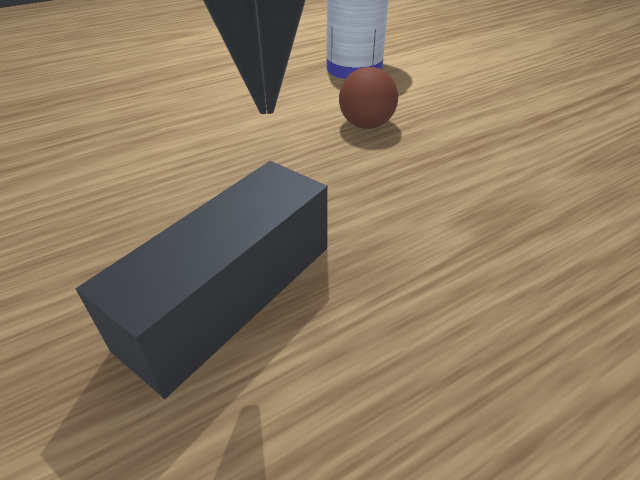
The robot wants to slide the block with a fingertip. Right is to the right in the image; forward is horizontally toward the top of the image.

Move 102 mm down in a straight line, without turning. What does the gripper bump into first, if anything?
The block
